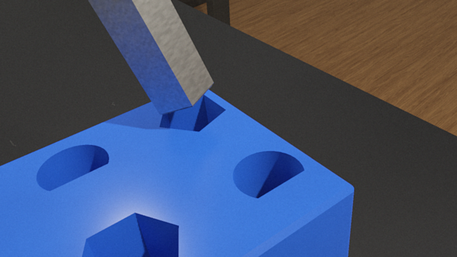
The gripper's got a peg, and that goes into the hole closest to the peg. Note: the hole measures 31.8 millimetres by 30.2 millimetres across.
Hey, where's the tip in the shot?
(185, 97)
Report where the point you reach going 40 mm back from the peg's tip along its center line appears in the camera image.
(138, 15)
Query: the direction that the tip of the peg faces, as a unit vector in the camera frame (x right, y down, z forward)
[0.42, 0.77, 0.48]
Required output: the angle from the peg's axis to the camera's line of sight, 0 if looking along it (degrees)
68.0 degrees
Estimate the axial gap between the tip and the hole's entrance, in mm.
11.9 mm
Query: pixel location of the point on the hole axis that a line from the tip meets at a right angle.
(186, 91)
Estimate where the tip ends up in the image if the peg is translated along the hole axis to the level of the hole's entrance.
(190, 119)
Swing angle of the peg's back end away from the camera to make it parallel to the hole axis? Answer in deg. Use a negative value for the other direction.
-7.0
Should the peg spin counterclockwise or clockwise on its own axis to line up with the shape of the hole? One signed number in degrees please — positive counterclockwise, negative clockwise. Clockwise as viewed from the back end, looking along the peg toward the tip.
-4.2
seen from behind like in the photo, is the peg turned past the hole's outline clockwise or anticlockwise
anticlockwise
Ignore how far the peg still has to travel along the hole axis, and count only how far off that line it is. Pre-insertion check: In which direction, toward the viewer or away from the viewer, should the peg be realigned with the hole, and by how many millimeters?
Away from the viewer, 5.4 mm
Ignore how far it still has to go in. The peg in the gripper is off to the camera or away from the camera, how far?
To the camera, 5.4 mm.
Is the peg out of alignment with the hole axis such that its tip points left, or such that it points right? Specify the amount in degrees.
Right, 17.5 degrees
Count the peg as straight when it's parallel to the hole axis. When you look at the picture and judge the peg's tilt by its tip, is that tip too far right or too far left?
The tip is too far right.
